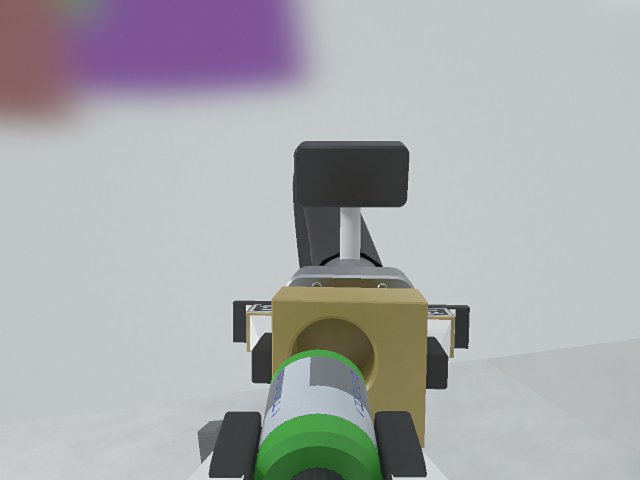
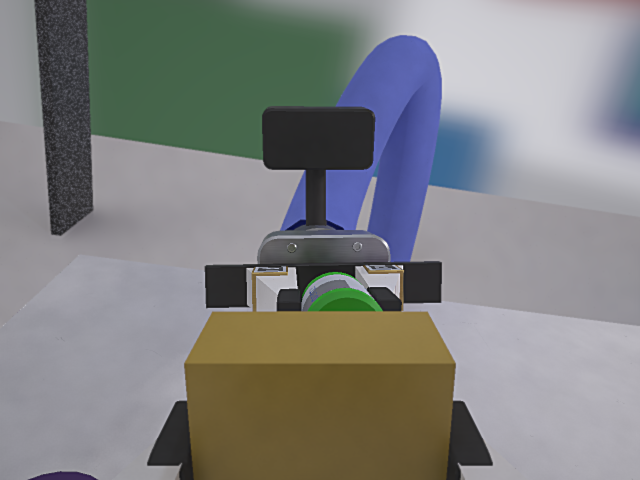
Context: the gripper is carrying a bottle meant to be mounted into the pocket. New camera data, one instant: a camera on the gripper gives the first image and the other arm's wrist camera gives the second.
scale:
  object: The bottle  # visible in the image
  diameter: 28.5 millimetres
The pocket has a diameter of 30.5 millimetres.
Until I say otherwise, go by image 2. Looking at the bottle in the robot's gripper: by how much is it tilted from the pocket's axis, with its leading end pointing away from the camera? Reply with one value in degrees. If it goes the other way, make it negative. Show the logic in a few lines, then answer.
Leading end at (346, 333)
50 mm back along its center line: (332, 299)
If it were straight, that would be at (340, 281)
The difference has a component of 16.8 px farther from the camera
At about 2.14 px/mm, that's 16.8 / 2.14 = 7.9 mm
Its tail end leans asin(7.9 / 50) = 9° that way, so its leading end points closer to the camera
=> -9

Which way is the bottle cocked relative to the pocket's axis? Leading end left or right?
right

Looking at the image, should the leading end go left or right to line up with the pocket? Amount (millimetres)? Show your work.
Leading end at (346, 333), pocket at (340, 384)
Gap along the axis ≈ 28.5 mm
Pushed straight in, it lands at (352, 382)
Its miss has a component of 12.3 px right
Scale that way ≈ 3.68 px/mm
Offset = 12.3 / 3.68 = 3.3 mm
=> 3.3 mm left

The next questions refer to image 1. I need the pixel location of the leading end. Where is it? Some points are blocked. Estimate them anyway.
(317, 390)

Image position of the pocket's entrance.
(332, 360)

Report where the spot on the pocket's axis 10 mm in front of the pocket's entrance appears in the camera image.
(331, 370)

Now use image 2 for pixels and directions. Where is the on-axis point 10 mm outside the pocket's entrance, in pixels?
(339, 365)

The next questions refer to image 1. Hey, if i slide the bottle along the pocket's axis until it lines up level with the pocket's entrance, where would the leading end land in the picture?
(323, 358)

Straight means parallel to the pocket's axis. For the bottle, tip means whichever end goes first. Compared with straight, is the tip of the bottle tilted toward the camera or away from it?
The tip is tilted 9° toward the camera.

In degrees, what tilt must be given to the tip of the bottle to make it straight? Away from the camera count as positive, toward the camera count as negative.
+9°
